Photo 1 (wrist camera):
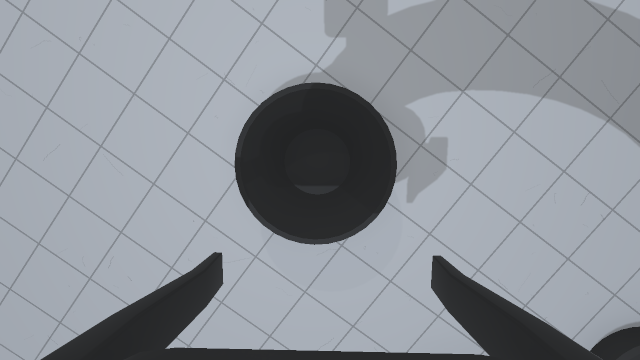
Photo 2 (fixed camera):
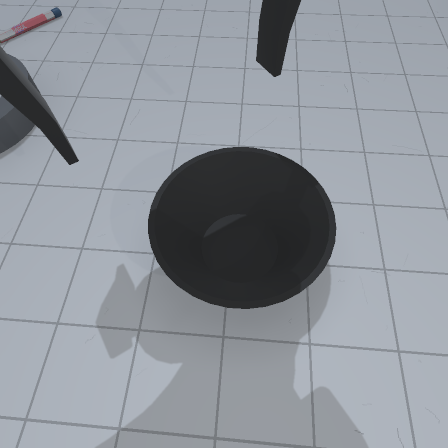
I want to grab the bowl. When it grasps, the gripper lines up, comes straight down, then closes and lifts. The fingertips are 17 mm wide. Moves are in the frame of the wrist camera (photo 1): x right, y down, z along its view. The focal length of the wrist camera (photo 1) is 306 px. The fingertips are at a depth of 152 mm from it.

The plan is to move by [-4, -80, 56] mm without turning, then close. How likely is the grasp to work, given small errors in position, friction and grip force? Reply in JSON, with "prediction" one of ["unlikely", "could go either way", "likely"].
{"prediction": "likely"}

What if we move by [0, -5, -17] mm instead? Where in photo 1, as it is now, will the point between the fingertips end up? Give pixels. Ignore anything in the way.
[327, 269]

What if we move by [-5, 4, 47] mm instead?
[316, 254]

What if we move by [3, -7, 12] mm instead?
[331, 249]

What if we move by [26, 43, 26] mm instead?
[370, 330]

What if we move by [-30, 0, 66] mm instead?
[282, 243]
